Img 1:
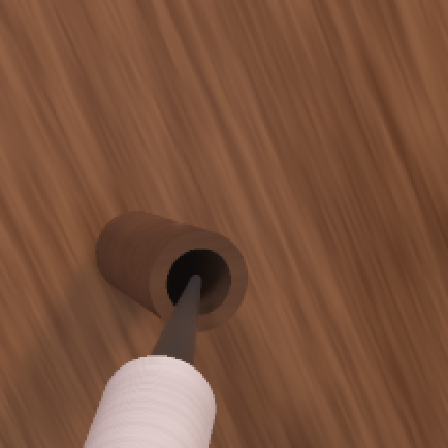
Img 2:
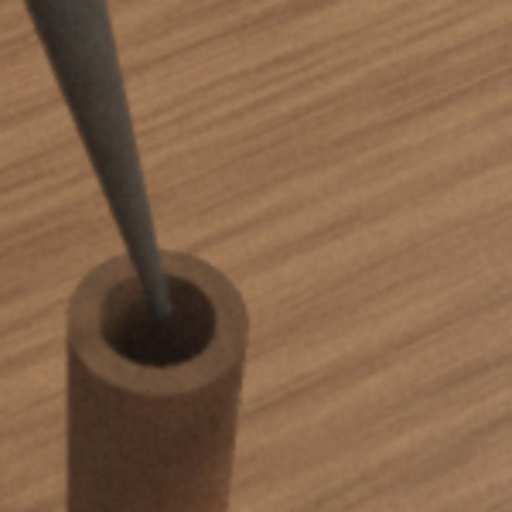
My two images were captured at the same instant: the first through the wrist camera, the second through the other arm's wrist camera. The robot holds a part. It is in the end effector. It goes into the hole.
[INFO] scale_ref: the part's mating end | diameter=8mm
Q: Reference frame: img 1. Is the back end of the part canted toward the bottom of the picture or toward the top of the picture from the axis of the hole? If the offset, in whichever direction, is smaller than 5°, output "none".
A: Down

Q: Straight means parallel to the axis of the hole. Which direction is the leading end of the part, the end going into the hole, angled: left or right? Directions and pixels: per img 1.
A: right

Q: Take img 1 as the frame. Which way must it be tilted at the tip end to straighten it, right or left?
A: left

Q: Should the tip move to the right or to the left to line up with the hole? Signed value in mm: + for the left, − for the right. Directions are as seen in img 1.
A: -1
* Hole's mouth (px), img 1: x=198, y=282
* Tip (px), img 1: x=195, y=279
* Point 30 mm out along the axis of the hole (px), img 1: x=251, y=307
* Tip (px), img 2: x=162, y=310
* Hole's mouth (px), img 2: x=157, y=319
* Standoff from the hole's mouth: 0 mm
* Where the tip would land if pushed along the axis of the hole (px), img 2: x=161, y=313
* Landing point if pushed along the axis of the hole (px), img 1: x=195, y=279
